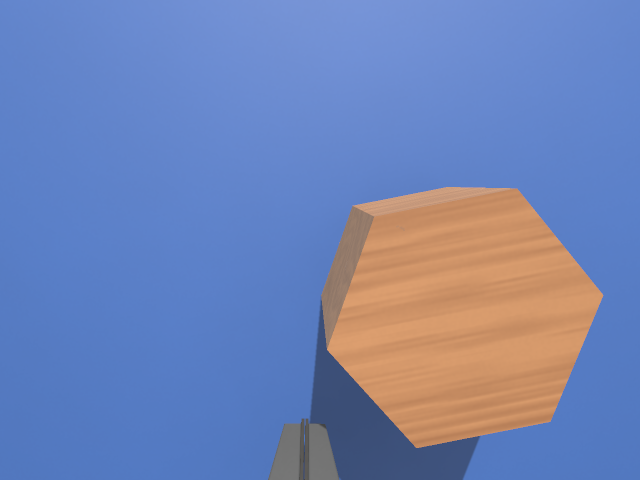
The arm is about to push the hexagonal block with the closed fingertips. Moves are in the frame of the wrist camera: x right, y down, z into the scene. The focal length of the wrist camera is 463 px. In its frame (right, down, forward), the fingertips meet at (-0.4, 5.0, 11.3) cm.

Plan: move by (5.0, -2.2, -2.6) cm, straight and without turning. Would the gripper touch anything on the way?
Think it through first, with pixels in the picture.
Path of the gripper's tip: (304, 444) to (564, 389)
Height above the table: 1.0 cm to 3.4 cm
After 2.2 cm, a finger hits the hexagonal block at (398, 402).
Answer: Yes

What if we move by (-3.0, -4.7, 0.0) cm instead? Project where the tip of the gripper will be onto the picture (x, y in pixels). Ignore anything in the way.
(180, 251)

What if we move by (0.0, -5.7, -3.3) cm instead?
(298, 198)
